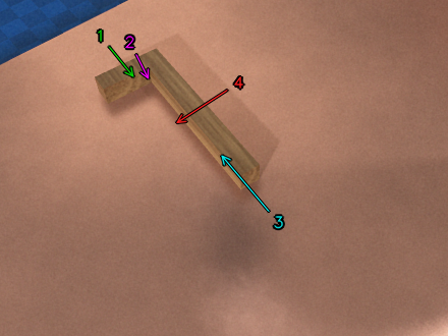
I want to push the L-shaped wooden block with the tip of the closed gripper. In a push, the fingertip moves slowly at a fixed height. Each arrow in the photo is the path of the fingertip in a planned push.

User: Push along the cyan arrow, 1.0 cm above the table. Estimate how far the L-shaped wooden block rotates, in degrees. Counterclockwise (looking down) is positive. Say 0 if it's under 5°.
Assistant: 0
